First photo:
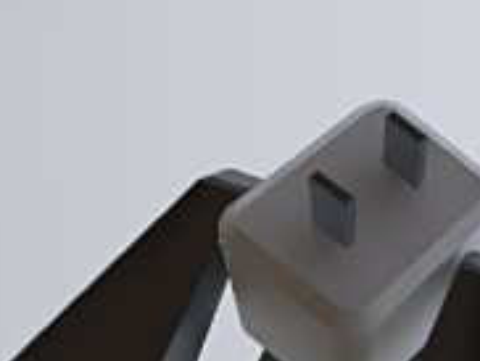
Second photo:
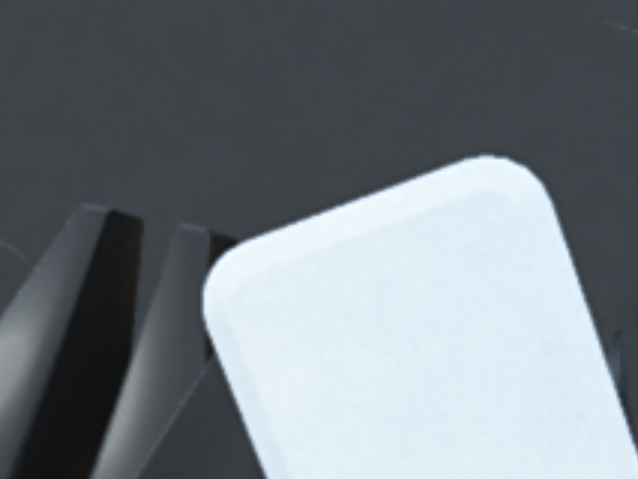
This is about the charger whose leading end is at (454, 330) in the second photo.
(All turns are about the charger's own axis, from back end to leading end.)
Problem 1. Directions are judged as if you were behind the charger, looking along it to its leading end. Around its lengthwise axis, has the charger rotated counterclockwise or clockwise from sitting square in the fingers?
counterclockwise
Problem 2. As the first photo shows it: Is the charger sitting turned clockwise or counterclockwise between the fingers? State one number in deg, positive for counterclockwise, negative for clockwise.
-21.0
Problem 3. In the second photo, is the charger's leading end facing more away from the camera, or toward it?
away
